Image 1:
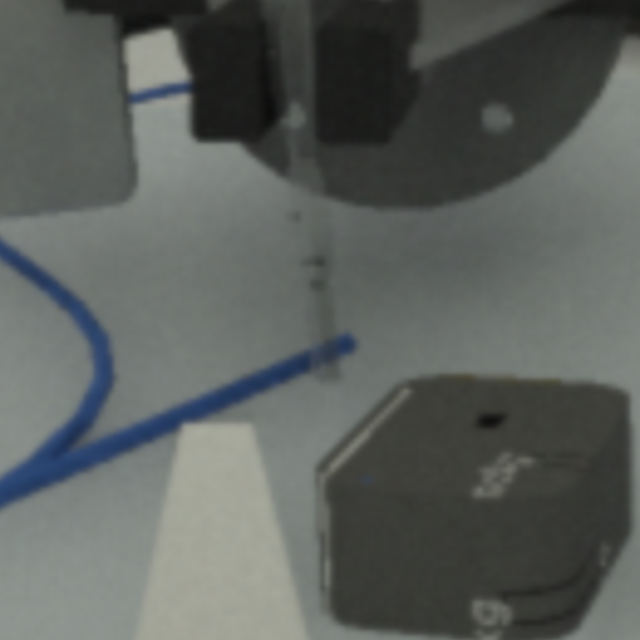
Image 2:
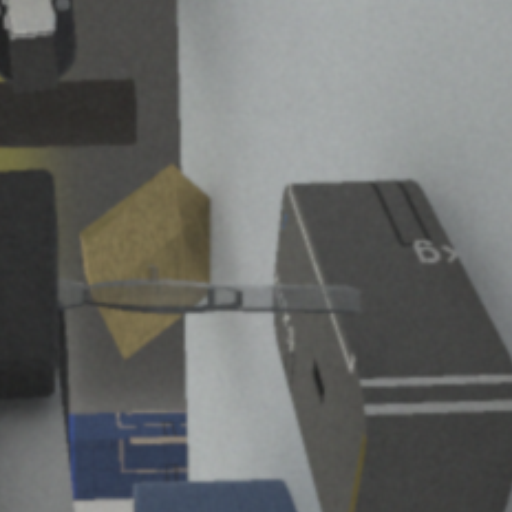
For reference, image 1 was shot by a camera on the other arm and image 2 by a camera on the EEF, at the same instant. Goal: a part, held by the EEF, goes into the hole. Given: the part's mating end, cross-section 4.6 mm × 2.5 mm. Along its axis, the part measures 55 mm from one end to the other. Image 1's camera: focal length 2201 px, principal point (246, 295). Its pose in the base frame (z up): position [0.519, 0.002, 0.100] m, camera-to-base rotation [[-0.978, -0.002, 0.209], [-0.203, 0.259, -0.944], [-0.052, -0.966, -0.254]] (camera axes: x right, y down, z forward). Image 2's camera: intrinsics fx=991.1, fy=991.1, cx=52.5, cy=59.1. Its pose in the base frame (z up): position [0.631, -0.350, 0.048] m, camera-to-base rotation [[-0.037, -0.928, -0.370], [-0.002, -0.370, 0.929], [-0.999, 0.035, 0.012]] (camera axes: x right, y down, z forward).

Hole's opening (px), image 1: (489, 420)
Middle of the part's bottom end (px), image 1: (327, 377)
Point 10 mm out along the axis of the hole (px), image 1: (487, 340)
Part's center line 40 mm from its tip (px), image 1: (292, 66)
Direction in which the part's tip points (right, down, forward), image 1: [0.11, 0.97, 0.23]
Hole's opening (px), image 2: (318, 381)
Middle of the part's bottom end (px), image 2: (353, 299)
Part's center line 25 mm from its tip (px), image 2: (118, 295)
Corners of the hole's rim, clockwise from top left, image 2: (314, 359), (324, 389), (321, 404), (312, 374)
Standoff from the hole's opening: 1.0 mm
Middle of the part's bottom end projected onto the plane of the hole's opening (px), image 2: (362, 299)
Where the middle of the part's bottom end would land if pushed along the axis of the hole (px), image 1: (327, 384)
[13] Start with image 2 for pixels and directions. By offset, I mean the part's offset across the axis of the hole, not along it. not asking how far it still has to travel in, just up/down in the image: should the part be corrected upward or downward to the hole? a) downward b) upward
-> a
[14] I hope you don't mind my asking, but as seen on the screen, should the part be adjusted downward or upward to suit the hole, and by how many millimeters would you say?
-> Downward, 9.0 mm
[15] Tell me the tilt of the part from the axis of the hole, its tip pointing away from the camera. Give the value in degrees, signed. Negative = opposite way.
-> 3
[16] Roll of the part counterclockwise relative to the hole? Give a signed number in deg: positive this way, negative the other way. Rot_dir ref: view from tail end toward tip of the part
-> 39
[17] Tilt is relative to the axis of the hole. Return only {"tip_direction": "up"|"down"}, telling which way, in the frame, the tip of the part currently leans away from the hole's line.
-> {"tip_direction": "down"}
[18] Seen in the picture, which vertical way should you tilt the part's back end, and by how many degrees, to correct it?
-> Down, 3°
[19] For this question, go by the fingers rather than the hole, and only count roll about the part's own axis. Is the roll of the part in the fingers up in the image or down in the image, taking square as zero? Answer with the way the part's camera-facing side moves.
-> Up
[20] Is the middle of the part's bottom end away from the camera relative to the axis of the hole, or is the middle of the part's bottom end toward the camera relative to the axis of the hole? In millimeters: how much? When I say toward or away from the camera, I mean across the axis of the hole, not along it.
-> Toward, 24.2 mm
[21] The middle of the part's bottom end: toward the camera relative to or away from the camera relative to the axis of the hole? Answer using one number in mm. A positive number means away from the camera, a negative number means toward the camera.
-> -24.2
